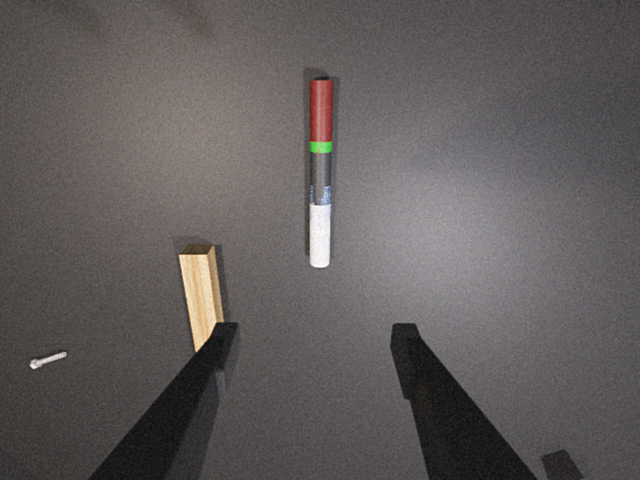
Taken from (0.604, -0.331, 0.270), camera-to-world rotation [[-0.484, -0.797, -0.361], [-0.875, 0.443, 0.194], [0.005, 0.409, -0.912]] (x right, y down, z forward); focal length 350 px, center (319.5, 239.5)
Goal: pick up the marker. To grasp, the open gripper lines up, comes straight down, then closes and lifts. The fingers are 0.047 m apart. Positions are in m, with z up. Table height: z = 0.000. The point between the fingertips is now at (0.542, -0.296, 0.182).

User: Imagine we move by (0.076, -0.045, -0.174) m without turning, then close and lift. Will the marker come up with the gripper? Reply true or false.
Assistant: false

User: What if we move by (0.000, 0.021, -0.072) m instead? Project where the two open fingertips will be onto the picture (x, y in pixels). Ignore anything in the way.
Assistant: (234, 258) and (326, 259)

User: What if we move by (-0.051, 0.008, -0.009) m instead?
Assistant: (300, 418) and (419, 418)

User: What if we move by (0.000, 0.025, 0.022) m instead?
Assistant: (147, 424) and (323, 425)

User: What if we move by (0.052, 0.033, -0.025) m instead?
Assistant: (89, 217) and (226, 218)

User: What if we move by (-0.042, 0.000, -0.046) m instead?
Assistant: (309, 332) and (408, 333)

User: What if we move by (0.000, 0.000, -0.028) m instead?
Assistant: (255, 287) and (377, 288)

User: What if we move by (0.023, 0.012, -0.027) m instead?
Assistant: (192, 253) and (321, 254)

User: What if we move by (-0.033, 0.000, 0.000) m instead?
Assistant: (294, 401) and (429, 402)
